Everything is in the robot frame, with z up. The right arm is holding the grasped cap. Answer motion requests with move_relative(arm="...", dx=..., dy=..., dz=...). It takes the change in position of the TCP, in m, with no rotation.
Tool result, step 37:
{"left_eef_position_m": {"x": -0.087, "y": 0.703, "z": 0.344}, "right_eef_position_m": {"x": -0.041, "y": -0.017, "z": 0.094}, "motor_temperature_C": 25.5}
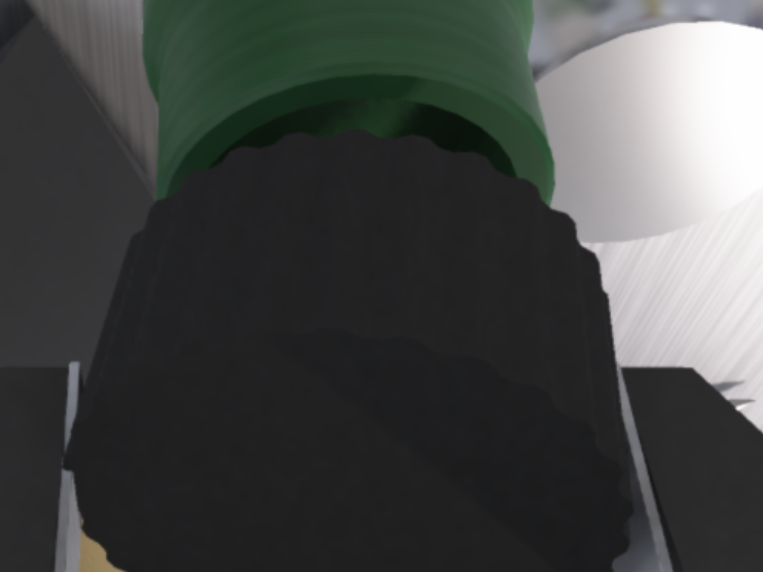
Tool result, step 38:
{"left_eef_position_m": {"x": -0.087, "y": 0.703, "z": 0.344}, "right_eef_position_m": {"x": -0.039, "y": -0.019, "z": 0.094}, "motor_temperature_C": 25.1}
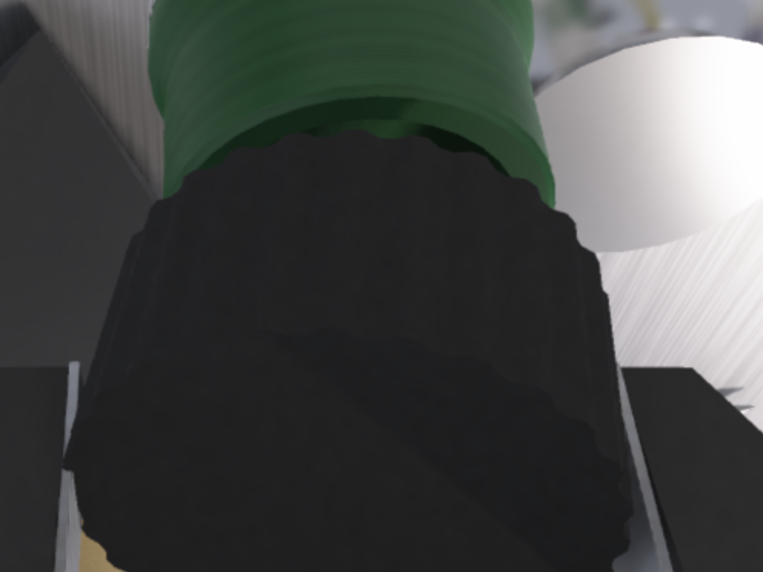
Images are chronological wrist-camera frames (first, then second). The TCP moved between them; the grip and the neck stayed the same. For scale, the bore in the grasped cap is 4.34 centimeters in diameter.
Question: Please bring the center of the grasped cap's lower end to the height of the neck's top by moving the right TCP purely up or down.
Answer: move_relative(arm="right", dx=0.000, dy=0.000, dz=-0.014)
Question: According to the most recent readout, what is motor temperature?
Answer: 25.1 C
